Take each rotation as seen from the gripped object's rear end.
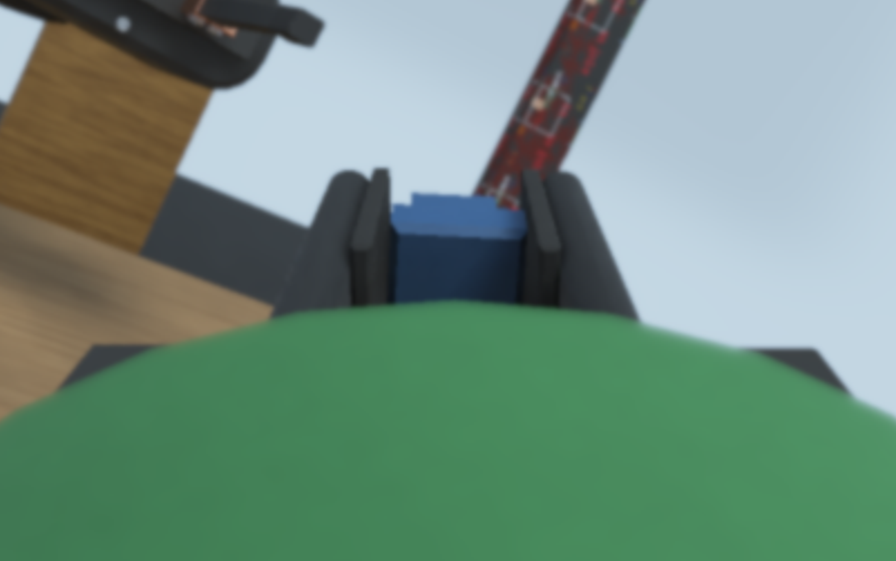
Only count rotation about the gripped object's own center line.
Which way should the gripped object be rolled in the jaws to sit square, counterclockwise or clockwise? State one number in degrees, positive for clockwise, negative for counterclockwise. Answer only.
-3
